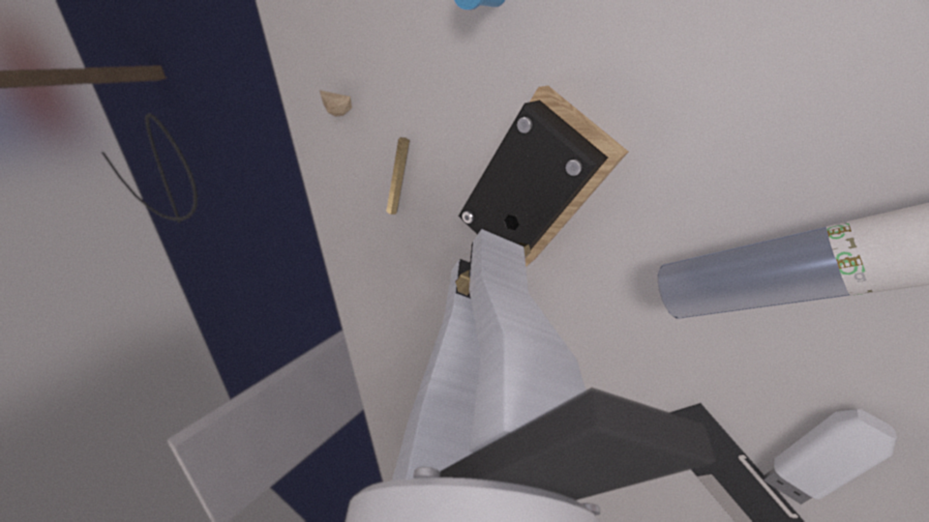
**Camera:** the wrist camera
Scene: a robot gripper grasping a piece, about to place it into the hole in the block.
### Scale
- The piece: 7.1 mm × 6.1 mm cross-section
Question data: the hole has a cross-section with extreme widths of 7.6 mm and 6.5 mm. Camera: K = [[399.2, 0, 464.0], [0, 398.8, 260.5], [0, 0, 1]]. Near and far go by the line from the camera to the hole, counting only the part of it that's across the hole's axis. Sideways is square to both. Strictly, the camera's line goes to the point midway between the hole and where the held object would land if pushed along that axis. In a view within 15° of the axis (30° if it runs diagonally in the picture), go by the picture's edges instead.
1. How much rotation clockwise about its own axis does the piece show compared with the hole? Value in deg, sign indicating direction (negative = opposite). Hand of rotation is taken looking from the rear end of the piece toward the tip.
3

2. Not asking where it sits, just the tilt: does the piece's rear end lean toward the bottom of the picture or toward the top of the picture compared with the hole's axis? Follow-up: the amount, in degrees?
3° up

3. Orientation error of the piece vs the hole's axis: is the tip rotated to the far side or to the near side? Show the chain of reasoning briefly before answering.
If it were straight, the piece would be seen about 37° from end-on
It's seen about 28° from end-on
Its rear end leans 37 - 28 = 9° to the near side, so its tip points to the far side
=> far side
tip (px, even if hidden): (523,249)
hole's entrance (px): (511,222)
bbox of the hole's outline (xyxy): [504, 214, 518, 230]
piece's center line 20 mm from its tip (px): (502,262)
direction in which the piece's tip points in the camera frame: [0.53, -0.26, 0.81]
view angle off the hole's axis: 36°
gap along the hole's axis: 5.1 mm
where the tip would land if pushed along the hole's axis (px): (529,245)
